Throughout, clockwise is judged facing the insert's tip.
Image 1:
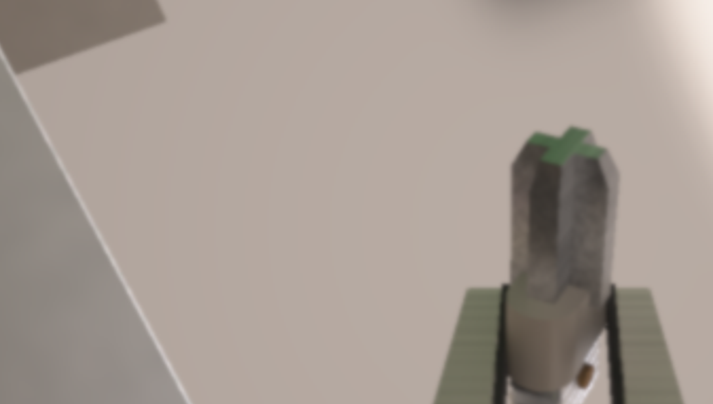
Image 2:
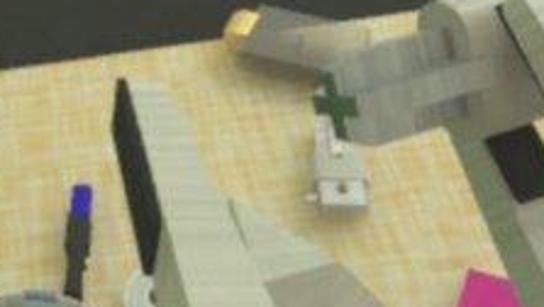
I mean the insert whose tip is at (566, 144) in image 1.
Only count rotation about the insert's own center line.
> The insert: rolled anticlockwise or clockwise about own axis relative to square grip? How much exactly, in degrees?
Clockwise, 23 degrees

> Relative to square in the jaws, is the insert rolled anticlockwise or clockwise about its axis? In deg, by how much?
Clockwise, 23 degrees
